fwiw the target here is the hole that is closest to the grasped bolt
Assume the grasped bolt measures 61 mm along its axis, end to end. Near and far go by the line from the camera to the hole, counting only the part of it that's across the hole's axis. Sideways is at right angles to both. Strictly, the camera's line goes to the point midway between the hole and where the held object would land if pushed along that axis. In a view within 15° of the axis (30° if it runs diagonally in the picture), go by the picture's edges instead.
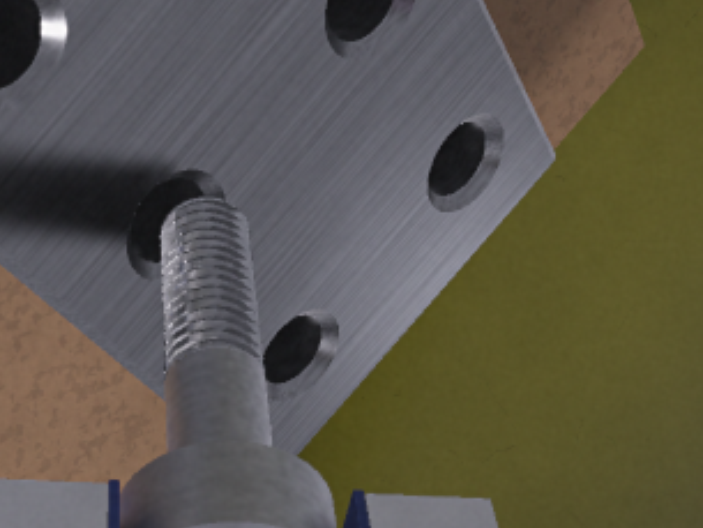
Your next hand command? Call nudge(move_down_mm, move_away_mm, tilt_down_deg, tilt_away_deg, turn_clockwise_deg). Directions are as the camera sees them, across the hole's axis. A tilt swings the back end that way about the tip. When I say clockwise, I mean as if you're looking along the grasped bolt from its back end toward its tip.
nudge(1.7, -0.4, -28, 21, 0)
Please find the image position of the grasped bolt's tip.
(204, 231)
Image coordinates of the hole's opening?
(177, 227)
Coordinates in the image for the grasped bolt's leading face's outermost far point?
(230, 257)
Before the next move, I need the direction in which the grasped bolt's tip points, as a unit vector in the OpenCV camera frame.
[0.01, -0.70, 0.72]
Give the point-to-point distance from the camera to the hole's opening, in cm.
17.1 cm
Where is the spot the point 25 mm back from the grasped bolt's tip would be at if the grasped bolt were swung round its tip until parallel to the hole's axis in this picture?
(329, 319)
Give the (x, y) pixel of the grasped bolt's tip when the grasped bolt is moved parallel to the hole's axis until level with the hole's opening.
(186, 218)
